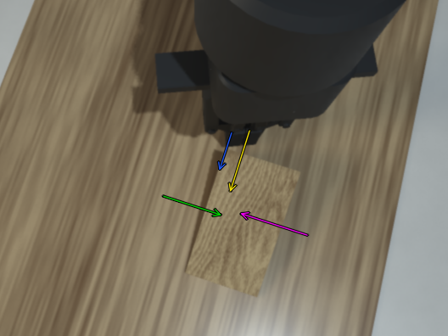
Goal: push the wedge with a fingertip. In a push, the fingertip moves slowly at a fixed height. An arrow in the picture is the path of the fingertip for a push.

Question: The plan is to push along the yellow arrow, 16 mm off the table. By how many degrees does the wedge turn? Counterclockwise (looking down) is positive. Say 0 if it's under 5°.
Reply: 26
